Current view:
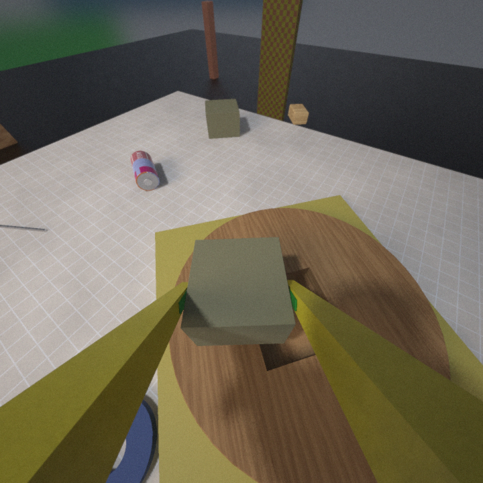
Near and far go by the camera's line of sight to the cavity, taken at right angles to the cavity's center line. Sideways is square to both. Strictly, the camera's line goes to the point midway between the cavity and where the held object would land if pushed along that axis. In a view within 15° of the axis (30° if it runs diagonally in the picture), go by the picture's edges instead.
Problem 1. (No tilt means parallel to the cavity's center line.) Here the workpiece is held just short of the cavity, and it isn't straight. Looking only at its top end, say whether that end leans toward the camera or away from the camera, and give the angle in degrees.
Away from the camera, 3°

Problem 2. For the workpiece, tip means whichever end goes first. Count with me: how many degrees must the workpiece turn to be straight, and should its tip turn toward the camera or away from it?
3 degrees, away from the camera.

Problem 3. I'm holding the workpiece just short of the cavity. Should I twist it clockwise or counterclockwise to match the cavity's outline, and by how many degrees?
Counterclockwise, 14 degrees.

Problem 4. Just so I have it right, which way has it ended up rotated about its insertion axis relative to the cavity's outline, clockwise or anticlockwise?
Clockwise

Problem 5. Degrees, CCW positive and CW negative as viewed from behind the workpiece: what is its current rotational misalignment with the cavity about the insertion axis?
-14°

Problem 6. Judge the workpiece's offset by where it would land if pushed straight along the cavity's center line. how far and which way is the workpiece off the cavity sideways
34 mm left

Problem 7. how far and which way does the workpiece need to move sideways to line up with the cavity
34 mm right

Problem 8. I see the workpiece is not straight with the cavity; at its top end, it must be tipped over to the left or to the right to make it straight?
It must be tipped to the right.

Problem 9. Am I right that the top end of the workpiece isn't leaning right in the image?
Yes

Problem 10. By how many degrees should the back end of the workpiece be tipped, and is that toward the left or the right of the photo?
3°, toward the right.
